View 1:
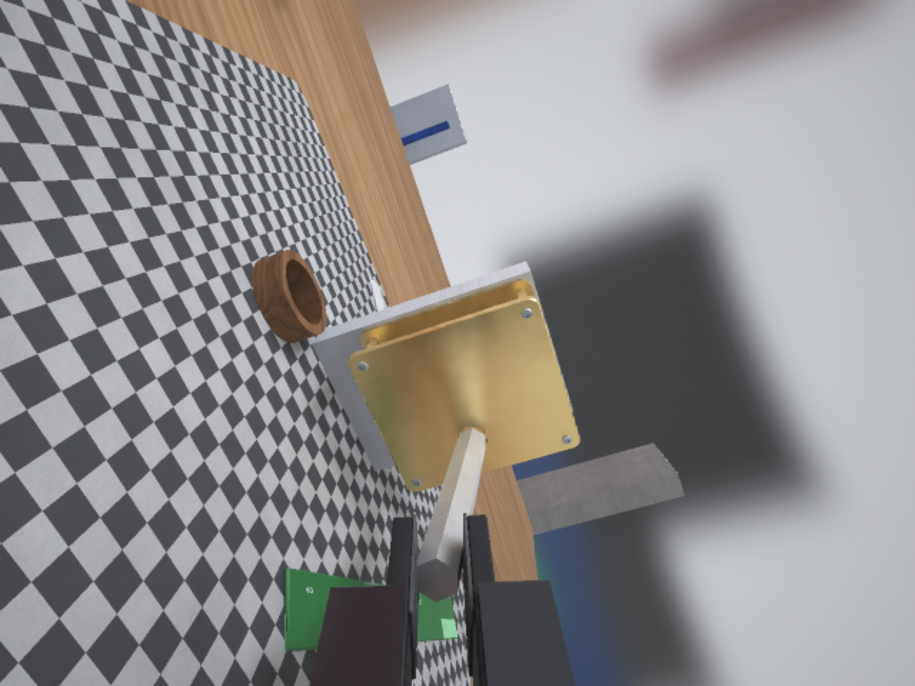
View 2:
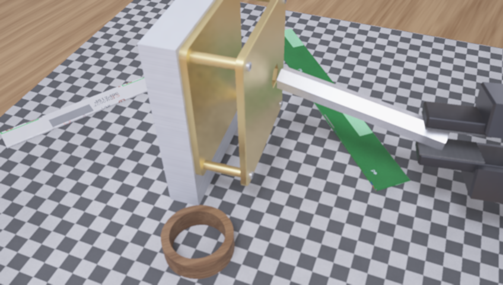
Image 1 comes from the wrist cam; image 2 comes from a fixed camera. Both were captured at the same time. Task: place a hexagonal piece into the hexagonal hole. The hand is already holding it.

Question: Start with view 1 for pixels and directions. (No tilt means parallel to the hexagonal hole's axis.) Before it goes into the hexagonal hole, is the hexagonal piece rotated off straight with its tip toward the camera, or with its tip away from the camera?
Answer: It's rotated with its tip away from the camera.
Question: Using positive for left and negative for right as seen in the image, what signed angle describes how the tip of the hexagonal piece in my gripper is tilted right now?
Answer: -6°
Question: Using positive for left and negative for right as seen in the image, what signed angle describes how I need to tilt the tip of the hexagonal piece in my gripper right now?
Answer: 6°
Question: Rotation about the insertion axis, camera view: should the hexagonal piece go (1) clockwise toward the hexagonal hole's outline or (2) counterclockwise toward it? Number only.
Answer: 2
